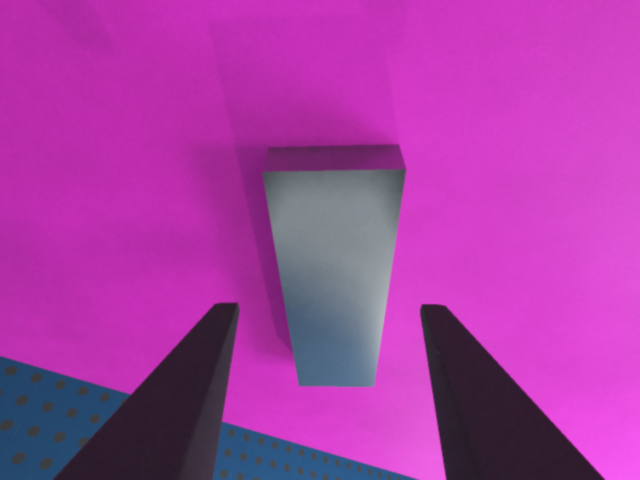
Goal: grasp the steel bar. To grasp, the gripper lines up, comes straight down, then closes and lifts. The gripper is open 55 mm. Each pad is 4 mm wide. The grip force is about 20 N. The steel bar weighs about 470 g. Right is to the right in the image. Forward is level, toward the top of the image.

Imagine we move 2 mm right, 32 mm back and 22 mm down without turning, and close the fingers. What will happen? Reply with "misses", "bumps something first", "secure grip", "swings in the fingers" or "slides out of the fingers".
secure grip

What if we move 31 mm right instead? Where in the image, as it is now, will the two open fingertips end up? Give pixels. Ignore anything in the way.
(342, 307) and (526, 309)
